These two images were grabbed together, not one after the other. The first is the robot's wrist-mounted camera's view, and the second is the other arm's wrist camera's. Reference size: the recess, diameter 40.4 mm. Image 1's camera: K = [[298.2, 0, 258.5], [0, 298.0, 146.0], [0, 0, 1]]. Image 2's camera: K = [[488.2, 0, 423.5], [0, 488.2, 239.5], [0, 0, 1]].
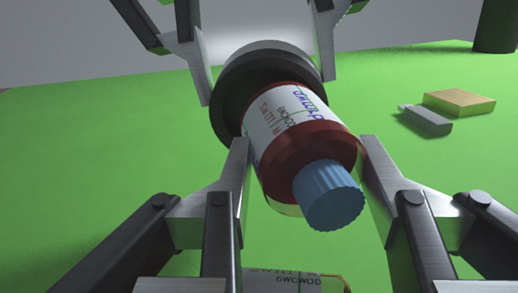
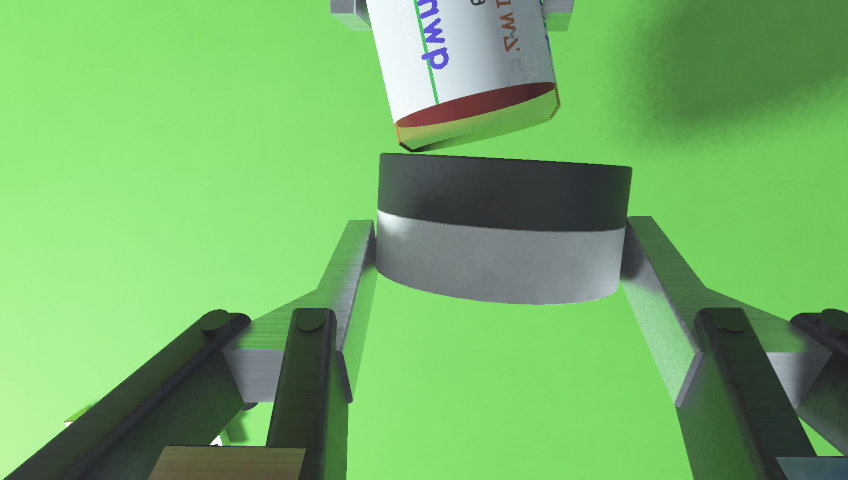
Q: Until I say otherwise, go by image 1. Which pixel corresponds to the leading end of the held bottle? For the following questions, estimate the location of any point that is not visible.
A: [279, 118]

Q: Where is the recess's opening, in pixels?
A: [268, 116]

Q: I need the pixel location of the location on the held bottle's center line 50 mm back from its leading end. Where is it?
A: [331, 203]

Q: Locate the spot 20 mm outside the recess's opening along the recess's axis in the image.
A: [267, 143]

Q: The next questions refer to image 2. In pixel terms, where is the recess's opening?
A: [501, 159]

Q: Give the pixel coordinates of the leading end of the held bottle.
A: [479, 136]

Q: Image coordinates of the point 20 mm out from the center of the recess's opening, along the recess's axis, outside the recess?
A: [509, 61]

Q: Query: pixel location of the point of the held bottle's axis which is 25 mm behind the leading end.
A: [454, 14]

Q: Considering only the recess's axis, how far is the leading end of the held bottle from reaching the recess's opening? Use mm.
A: 4.6 mm

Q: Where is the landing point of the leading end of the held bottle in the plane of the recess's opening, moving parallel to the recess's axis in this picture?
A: [478, 158]

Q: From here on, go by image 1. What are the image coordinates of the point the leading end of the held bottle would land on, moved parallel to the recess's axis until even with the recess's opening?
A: [279, 113]

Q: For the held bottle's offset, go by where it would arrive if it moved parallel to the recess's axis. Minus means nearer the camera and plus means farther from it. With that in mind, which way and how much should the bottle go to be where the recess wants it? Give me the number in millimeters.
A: +1.7 mm

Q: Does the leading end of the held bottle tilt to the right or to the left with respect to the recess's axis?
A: left

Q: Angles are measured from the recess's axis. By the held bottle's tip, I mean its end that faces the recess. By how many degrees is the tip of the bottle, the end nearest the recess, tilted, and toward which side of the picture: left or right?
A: 16° to the left

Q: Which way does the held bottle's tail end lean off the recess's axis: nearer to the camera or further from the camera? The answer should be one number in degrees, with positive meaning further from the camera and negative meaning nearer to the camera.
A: -1
